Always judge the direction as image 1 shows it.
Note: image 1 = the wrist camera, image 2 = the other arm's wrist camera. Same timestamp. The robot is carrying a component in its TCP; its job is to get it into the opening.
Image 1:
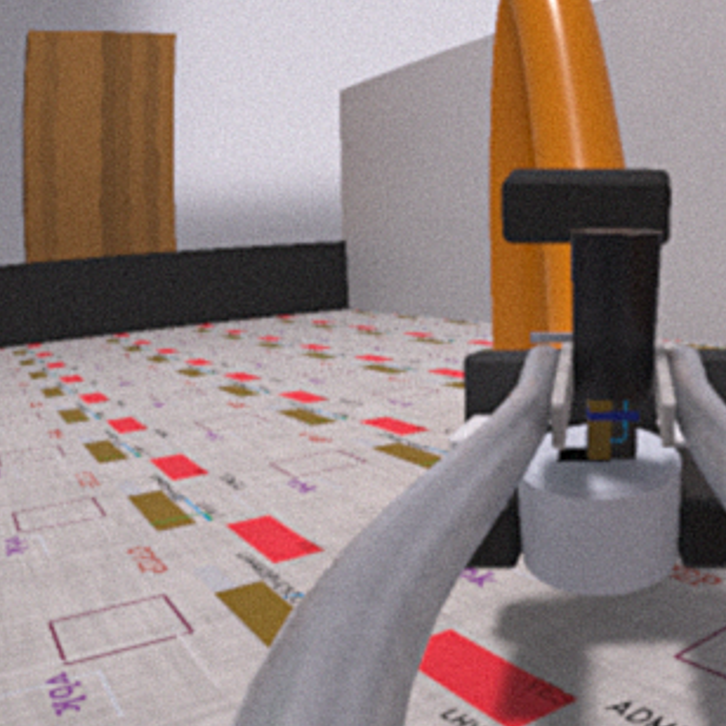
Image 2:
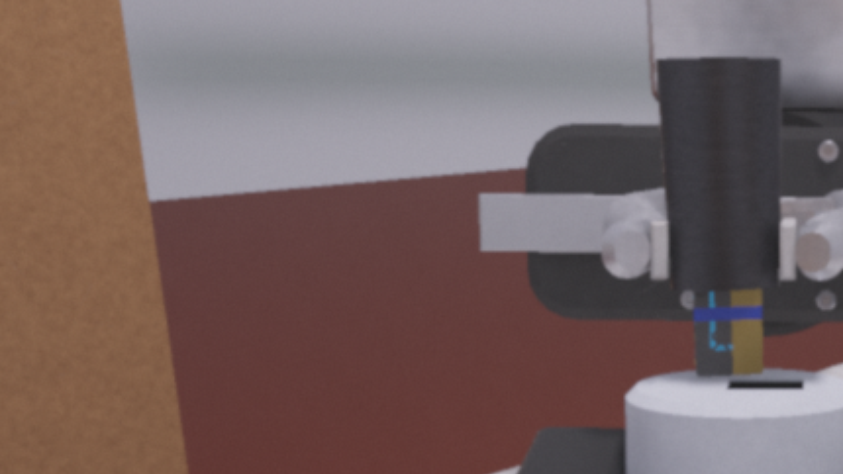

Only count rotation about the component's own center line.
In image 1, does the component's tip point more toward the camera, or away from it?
away
